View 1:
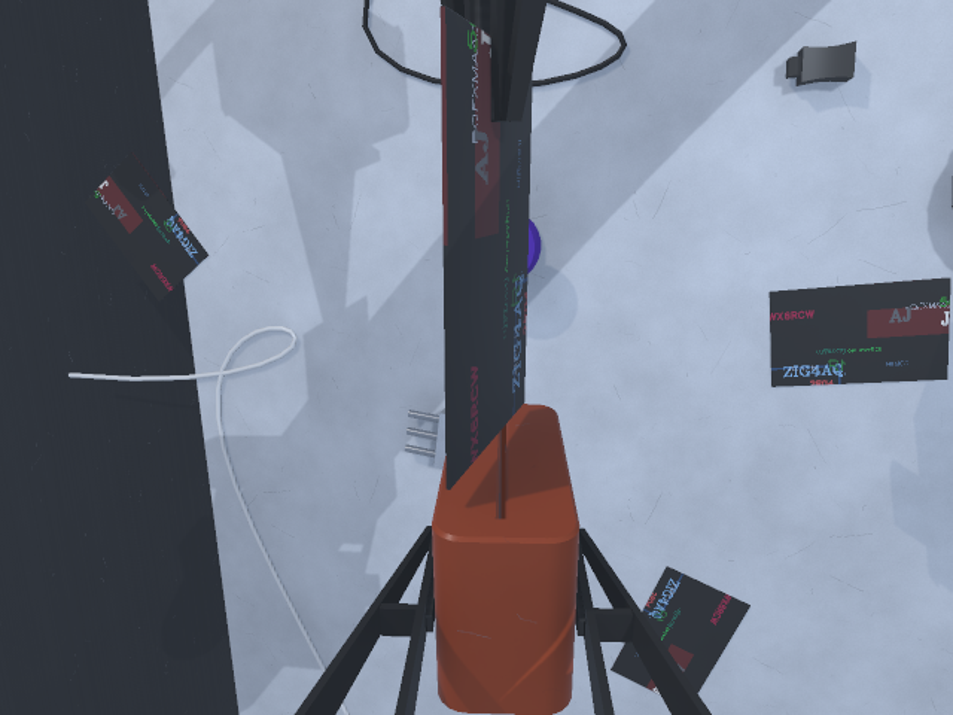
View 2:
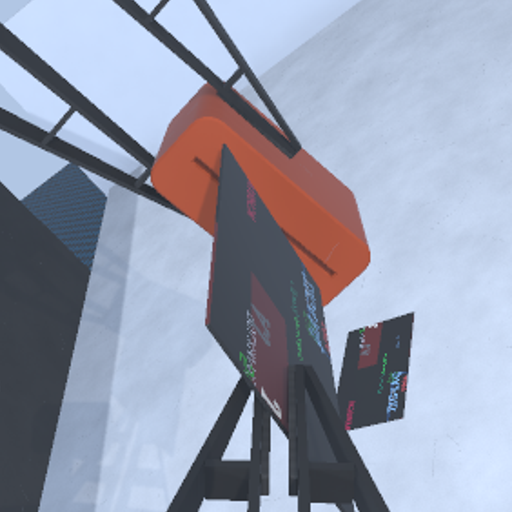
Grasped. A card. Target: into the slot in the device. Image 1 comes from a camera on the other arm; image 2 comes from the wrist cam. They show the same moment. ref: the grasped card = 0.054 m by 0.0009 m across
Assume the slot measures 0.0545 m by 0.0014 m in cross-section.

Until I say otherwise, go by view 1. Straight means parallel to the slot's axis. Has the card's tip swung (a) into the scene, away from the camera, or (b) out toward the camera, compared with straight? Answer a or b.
b

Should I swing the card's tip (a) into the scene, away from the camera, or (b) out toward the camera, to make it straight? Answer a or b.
a

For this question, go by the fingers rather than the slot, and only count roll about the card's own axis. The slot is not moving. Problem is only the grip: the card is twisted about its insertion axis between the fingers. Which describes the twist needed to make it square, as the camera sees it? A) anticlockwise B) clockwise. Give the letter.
B

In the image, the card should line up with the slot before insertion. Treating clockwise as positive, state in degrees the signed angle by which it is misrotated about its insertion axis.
+17°

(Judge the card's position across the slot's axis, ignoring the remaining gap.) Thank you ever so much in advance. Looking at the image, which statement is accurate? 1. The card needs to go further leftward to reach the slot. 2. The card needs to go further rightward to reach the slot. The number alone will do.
2

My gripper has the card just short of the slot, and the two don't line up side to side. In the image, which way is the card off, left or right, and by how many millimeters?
Left, 2.7 mm
